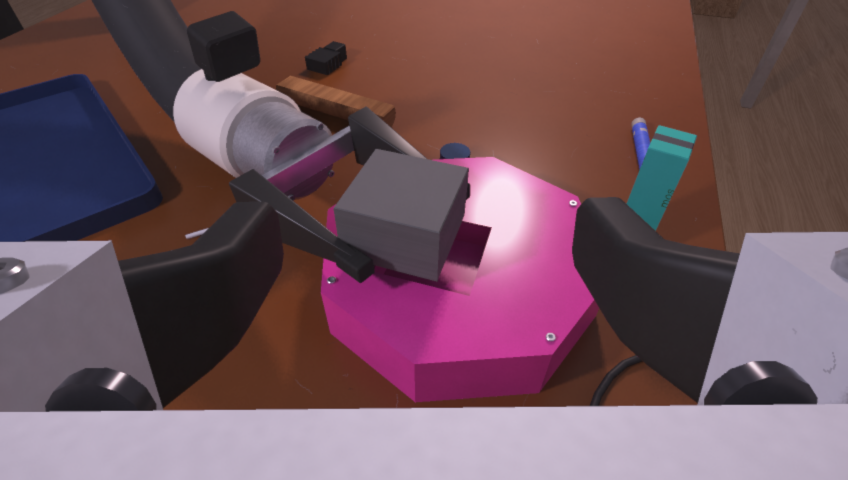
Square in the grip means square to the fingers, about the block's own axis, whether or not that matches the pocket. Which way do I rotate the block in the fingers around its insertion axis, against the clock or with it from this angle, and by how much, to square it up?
With the clock, 24°

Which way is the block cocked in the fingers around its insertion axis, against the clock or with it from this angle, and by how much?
Against the clock, 24°

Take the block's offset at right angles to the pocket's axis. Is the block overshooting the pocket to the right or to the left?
left
